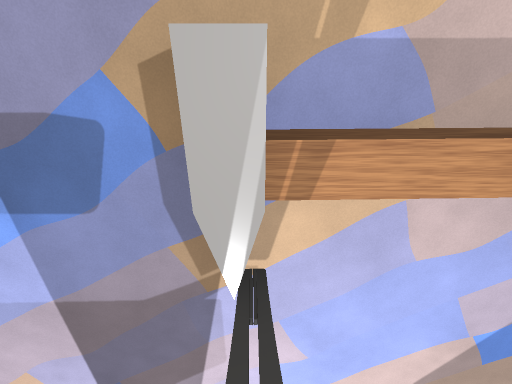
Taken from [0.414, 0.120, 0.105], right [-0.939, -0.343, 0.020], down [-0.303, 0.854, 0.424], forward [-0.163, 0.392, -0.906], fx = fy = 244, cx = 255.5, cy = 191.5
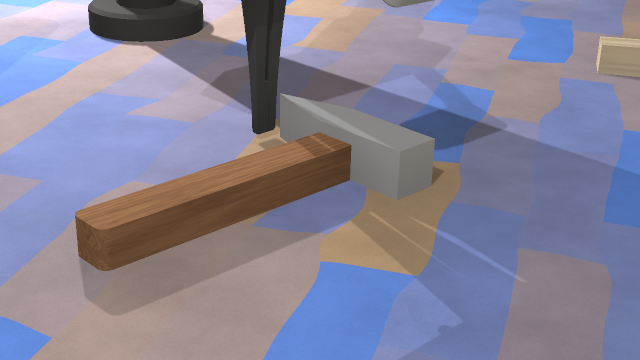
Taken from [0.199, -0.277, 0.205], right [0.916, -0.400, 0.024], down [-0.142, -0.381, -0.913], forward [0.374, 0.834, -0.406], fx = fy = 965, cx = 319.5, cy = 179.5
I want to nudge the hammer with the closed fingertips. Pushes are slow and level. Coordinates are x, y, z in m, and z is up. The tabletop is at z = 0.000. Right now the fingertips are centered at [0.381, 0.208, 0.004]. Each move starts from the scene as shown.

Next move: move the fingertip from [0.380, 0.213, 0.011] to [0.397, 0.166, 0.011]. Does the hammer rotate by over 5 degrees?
Yes.

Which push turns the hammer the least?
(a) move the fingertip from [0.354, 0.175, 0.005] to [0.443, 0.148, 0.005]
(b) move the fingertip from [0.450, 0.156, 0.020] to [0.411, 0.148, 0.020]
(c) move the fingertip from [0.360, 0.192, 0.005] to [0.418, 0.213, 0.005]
(b)

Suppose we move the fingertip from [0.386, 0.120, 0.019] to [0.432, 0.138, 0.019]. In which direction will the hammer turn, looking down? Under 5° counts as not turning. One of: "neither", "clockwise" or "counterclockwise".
counterclockwise

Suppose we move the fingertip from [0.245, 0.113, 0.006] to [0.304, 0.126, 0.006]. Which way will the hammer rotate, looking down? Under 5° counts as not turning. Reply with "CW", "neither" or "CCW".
neither

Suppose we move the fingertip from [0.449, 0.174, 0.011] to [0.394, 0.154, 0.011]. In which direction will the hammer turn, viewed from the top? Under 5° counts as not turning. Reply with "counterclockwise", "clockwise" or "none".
counterclockwise

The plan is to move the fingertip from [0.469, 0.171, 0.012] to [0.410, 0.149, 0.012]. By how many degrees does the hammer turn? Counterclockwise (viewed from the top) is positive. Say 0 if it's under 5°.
0

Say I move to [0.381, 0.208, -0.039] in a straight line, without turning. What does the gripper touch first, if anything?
The table

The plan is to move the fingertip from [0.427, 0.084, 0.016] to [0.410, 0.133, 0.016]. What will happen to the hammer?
It slides along with almost no turn.

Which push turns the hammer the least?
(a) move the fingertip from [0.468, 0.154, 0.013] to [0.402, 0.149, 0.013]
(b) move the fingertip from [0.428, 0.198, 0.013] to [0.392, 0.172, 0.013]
(a)

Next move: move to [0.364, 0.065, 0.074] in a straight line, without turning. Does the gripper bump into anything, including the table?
No.

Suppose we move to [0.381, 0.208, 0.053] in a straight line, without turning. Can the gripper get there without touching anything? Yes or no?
Yes
